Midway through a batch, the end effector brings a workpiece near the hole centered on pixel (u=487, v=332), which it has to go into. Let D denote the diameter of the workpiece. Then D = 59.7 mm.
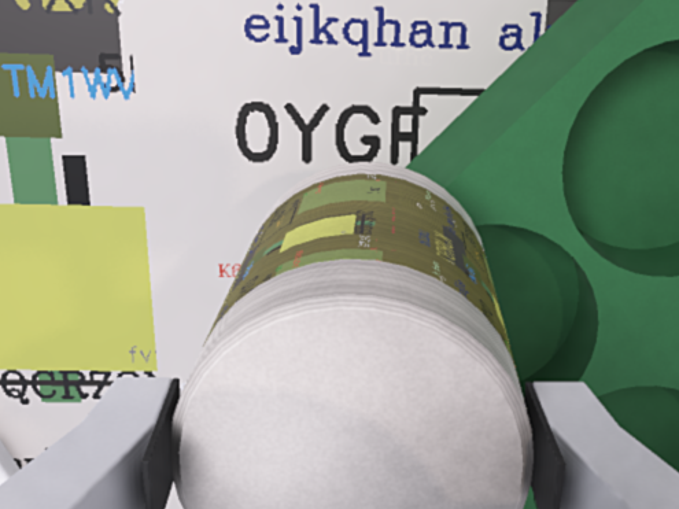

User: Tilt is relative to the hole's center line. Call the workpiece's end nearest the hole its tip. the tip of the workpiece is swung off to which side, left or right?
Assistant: right
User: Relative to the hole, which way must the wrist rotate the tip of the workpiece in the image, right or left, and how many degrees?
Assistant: Left, 3 degrees
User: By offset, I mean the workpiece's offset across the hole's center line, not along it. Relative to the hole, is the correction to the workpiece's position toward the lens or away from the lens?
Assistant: Away from the lens
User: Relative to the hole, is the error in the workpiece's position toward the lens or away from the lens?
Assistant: Toward the lens
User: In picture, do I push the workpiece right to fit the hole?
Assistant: Yes
